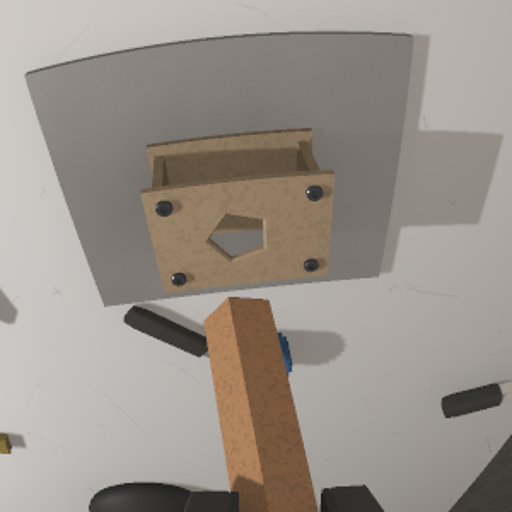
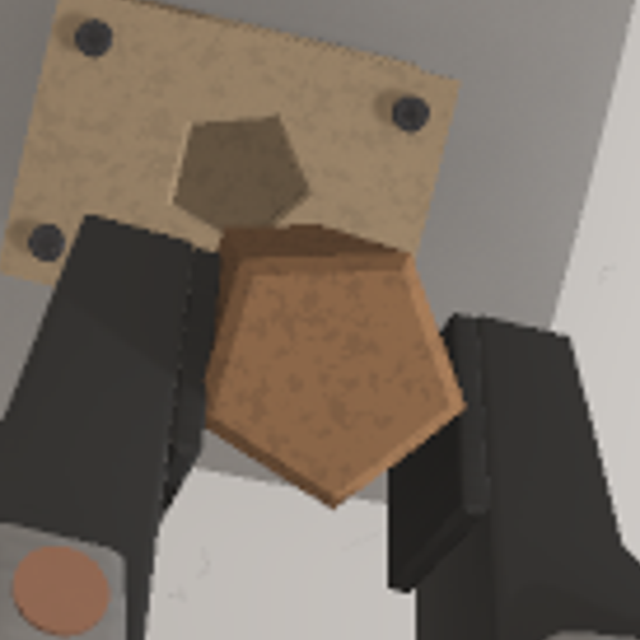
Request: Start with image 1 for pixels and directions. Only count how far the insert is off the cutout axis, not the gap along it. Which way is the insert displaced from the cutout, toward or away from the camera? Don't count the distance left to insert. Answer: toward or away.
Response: toward
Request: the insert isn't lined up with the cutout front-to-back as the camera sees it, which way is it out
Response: forward, toward the camera
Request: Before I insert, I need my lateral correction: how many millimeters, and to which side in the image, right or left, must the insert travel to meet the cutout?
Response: 3 mm, right
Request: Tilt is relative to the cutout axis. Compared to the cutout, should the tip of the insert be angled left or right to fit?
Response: Right.
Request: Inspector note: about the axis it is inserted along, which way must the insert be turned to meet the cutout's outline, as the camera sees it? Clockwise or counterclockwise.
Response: counterclockwise
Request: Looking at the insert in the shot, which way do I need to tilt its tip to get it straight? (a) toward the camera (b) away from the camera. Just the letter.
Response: b
